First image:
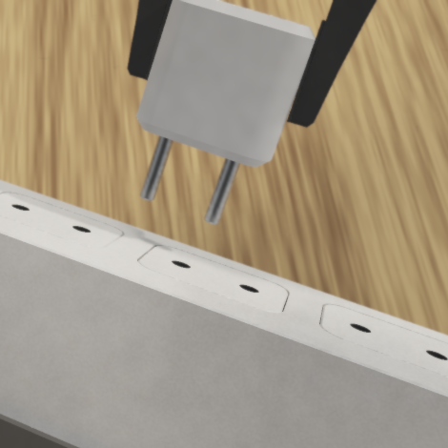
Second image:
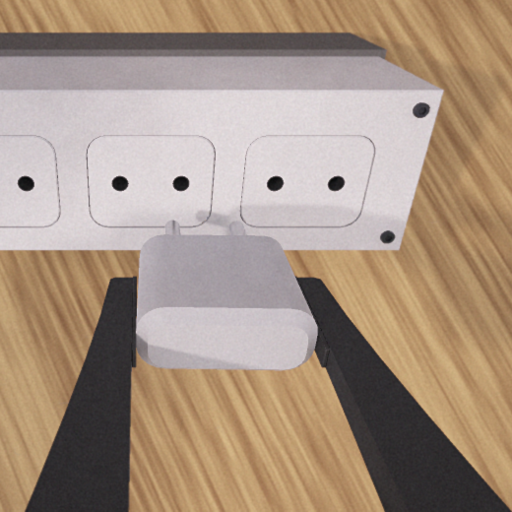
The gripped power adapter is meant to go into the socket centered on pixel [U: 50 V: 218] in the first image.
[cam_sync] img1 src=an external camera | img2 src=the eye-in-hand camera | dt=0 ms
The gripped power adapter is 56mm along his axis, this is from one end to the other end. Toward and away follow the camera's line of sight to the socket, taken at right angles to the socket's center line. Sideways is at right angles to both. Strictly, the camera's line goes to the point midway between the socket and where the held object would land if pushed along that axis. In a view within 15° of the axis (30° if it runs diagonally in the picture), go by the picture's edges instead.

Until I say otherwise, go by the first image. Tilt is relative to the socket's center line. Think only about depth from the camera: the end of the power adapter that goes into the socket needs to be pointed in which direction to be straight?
Toward the camera
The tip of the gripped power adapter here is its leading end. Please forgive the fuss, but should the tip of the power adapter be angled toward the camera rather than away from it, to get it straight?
Yes
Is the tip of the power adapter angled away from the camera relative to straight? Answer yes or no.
yes
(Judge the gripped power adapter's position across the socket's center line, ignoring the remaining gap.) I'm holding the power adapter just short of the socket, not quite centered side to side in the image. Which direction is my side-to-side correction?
Leftward.
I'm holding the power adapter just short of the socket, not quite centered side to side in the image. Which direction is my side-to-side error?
Rightward.
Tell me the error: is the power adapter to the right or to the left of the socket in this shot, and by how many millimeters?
To the right, 33.5 millimeters
